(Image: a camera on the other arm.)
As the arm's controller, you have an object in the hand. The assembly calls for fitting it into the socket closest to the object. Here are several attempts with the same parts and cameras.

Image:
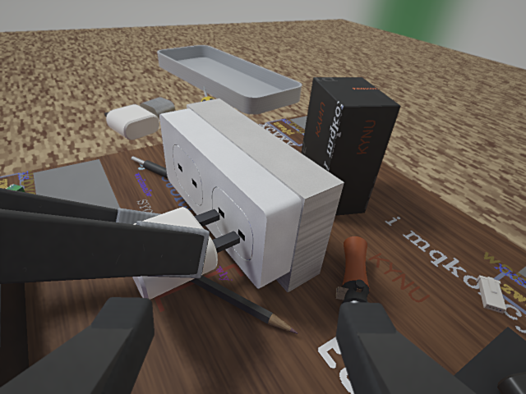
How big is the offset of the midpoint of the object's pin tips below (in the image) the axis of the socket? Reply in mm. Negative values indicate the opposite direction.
0
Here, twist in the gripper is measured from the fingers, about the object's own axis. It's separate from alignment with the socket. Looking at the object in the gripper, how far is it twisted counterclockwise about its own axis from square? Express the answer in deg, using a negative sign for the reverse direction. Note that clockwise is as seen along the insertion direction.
-28.7
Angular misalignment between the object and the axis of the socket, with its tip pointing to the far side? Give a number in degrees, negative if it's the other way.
-0.3
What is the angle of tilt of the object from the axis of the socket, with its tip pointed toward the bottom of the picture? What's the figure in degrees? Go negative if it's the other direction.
0.2
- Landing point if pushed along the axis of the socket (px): (230, 223)

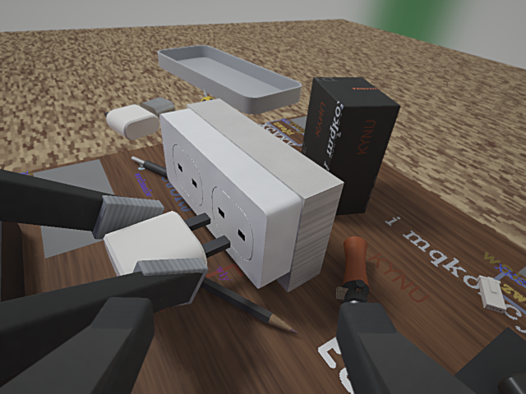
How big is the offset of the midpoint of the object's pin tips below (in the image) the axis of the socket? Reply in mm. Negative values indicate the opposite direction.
0
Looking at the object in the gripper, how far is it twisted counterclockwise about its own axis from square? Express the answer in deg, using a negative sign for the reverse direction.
0.0
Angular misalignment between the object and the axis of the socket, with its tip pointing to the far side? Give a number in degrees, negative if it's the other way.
0.0
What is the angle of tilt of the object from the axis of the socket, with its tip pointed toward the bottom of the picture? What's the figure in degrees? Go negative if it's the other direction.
0.0
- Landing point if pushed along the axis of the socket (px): (230, 223)

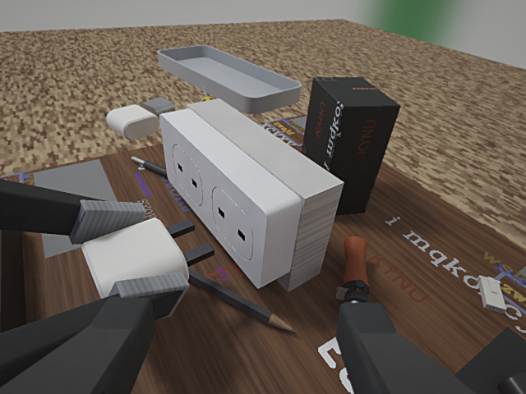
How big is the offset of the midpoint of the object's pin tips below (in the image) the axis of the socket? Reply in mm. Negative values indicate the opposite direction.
0
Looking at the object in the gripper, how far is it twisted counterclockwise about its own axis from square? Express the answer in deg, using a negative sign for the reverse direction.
7.1
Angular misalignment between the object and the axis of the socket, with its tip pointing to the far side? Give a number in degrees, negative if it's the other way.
0.1
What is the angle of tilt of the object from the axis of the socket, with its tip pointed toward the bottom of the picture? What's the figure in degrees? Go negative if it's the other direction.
-0.1
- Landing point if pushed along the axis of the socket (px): (231, 223)

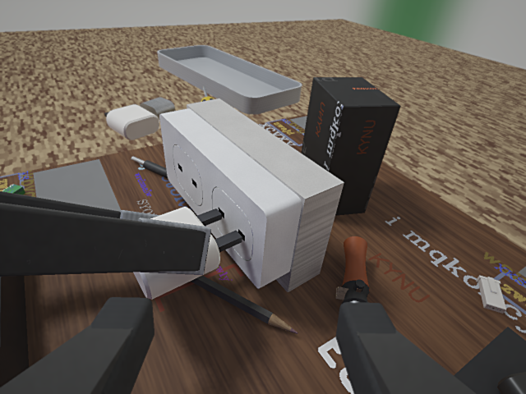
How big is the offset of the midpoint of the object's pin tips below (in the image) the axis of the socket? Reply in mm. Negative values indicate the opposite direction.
0
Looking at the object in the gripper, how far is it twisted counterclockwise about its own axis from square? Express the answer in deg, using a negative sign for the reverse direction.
-31.4
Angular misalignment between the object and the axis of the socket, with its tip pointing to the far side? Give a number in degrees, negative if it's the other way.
-0.1
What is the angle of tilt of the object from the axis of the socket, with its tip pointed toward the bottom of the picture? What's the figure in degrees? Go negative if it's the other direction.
-0.1
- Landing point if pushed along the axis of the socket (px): (230, 223)

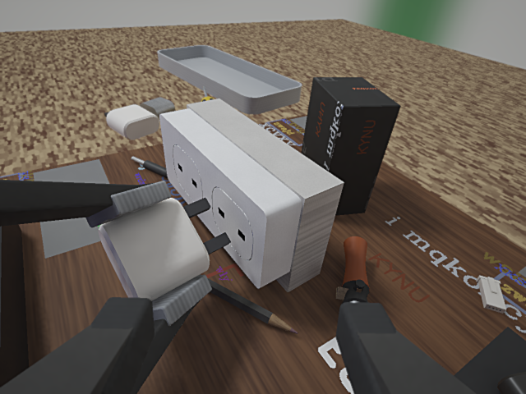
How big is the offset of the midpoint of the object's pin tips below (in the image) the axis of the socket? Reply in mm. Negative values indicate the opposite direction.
-4
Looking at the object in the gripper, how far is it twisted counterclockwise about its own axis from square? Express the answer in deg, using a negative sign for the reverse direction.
15.7
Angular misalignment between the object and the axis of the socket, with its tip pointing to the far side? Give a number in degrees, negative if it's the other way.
3.1
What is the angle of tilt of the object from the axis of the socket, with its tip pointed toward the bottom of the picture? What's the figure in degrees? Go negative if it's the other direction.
-3.3
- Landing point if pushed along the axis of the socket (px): (231, 215)

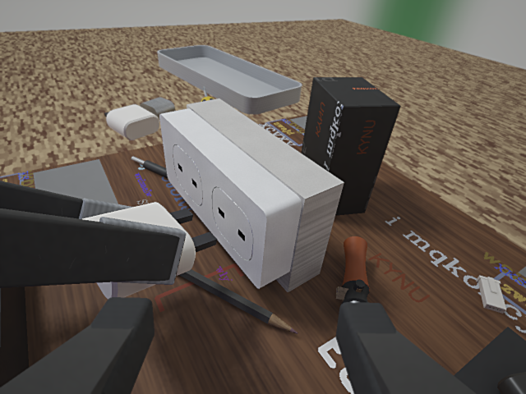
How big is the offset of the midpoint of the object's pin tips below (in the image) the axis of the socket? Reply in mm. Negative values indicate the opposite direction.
-5
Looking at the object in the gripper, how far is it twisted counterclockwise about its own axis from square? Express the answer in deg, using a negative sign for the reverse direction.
-27.1
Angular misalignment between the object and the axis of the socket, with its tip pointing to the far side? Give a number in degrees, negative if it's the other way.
13.7
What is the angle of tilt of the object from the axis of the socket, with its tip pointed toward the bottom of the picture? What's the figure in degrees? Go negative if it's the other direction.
3.3
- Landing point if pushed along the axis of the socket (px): (230, 214)

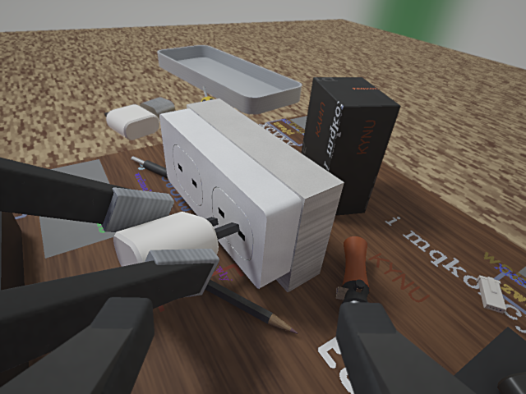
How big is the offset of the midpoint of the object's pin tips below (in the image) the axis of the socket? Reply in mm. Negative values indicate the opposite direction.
-1
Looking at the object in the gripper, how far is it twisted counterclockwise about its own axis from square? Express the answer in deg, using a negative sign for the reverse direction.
26.9
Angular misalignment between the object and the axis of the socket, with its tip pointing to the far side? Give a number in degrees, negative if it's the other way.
6.1
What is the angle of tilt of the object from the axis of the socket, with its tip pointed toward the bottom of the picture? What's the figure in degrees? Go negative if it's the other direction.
1.8
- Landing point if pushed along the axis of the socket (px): (231, 221)

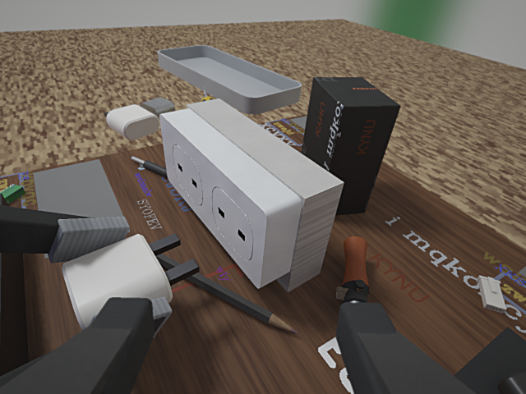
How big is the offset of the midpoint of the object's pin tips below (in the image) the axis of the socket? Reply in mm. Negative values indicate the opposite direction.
5
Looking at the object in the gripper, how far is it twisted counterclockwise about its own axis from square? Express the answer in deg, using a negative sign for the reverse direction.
13.2
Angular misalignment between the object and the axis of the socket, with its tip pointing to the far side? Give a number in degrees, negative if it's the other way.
-1.2
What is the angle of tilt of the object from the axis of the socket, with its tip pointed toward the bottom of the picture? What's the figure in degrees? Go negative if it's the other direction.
-1.2
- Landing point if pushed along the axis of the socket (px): (233, 231)
